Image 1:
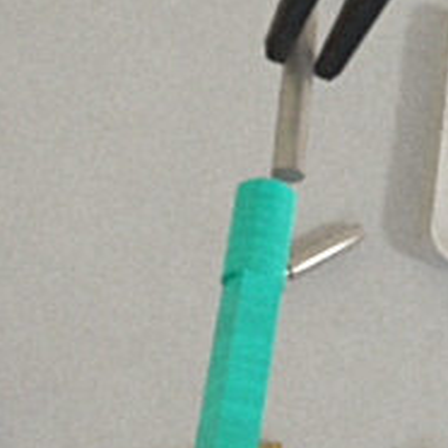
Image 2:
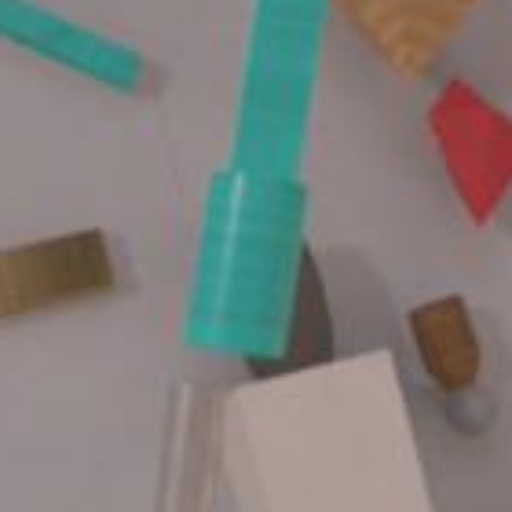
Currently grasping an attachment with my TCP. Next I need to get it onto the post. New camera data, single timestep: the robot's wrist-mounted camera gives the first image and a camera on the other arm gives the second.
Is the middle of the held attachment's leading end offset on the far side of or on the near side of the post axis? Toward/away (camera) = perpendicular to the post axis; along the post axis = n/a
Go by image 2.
Far side

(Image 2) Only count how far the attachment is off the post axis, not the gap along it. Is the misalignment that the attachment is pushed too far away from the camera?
Yes

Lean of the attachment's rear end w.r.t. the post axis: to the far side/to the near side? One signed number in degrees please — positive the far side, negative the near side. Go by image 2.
-1.2

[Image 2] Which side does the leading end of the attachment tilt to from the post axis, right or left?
Left

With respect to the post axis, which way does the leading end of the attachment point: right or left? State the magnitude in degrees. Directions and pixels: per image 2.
Left, 2.7°
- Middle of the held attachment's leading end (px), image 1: [266, 192]
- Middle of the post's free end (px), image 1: [287, 175]
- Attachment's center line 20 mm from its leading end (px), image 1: [248, 307]
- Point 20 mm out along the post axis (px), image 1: [275, 291]
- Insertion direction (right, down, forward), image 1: [0.14, -0.91, 0.40]
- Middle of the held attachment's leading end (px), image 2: [232, 350]
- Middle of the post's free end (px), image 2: [199, 383]
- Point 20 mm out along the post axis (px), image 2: [223, 170]
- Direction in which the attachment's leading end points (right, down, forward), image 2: [-0.16, 0.99, -0.01]
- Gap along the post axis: 3.4 mm
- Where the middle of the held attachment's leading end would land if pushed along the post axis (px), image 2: [227, 386]
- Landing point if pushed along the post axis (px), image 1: [268, 173]
